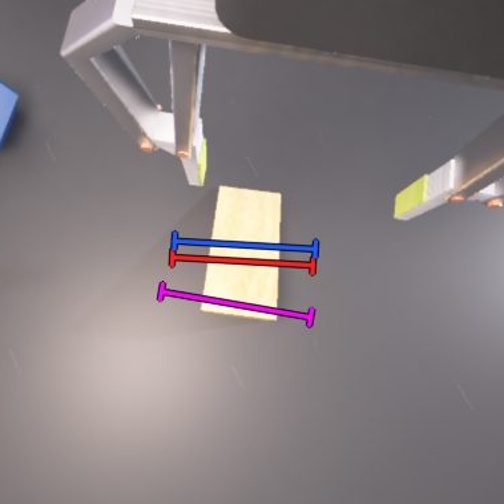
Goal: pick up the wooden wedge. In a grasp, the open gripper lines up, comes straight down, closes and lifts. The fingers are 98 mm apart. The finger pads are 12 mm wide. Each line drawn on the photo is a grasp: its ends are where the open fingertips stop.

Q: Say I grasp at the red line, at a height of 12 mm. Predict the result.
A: It's held firmly, and lifts cleanly.
